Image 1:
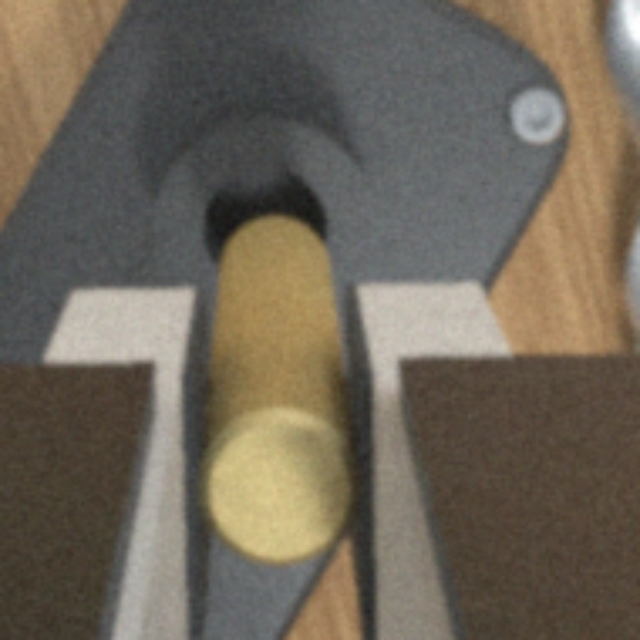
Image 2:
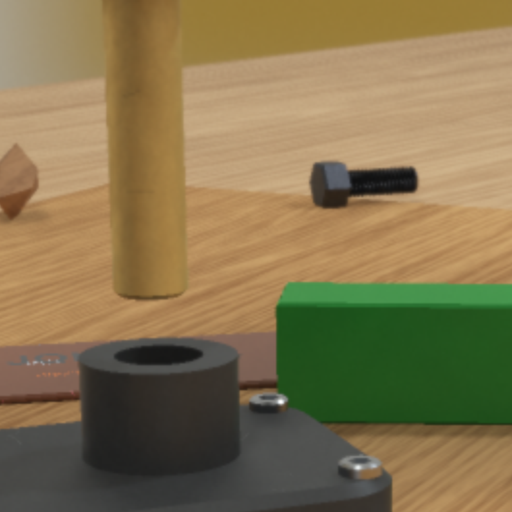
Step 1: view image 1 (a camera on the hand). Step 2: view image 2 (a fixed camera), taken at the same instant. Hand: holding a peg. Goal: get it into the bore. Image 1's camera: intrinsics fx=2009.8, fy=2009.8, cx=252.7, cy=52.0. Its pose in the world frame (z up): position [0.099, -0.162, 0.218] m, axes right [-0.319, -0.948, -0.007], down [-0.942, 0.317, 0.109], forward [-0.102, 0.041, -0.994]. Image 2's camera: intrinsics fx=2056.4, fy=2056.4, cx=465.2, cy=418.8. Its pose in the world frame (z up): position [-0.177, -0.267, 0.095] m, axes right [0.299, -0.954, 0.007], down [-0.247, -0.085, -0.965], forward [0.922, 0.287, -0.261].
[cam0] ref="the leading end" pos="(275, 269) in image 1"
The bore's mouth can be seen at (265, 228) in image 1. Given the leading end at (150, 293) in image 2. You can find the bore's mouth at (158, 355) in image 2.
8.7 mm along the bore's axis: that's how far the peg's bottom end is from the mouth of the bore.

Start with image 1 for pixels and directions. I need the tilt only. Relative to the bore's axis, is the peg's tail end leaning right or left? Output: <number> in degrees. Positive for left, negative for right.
0
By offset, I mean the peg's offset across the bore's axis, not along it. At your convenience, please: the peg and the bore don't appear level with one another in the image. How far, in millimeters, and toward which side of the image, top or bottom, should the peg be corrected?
Toward the top, 2 mm
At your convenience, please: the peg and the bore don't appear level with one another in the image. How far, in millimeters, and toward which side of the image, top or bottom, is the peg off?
Toward the bottom, 2 mm
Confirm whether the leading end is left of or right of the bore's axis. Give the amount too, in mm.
1 mm right
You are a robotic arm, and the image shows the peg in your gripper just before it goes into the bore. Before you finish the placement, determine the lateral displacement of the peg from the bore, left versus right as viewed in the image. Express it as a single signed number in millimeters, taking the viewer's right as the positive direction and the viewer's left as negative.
+1 mm
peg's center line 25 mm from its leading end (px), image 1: (276, 339)
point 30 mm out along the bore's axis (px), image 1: (265, 303)
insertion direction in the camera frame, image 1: [0.01, -0.11, 0.99]
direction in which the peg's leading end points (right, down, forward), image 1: [0.01, -0.11, 0.99]
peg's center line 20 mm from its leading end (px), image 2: (145, 139)
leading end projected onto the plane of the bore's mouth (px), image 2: (153, 358)
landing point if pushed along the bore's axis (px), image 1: (274, 249)
